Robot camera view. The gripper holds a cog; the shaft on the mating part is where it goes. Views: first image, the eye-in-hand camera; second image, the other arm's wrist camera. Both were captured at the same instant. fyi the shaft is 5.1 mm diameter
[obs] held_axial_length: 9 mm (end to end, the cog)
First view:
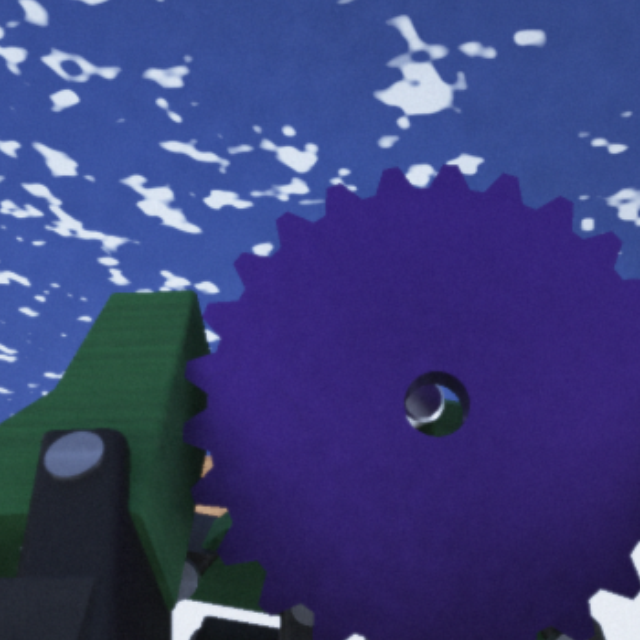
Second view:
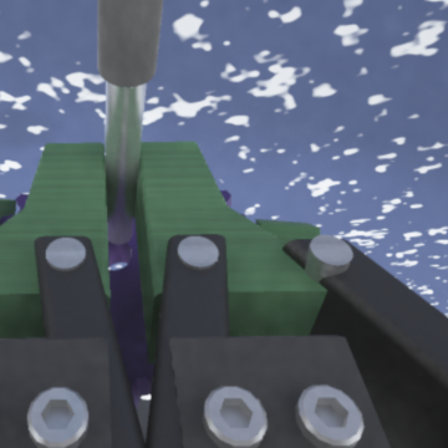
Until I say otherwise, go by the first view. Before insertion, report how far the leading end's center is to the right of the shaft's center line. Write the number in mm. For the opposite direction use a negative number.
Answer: 0
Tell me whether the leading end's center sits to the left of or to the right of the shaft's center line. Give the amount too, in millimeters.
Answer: 0 mm
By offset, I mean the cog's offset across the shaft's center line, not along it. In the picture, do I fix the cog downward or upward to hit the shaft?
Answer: Fix it upward in the picture.
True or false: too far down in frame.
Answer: True
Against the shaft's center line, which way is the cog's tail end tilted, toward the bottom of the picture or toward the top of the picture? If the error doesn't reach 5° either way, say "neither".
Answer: neither
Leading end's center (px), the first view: [432, 413]
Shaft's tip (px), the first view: [423, 399]
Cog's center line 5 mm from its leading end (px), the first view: [435, 408]
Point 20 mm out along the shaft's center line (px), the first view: [466, 369]
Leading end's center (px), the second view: [114, 254]
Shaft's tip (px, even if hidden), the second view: [118, 233]
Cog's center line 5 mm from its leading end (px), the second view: [118, 267]
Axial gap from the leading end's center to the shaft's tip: 4 mm
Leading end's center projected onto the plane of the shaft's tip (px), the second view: [115, 243]
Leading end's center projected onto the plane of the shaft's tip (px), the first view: [425, 417]
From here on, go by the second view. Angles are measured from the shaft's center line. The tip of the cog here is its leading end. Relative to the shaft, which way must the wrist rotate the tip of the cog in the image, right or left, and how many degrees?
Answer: Right, 9 degrees
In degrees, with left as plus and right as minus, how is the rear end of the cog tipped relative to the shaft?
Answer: -9°
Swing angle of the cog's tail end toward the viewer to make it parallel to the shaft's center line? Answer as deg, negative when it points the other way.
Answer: -1
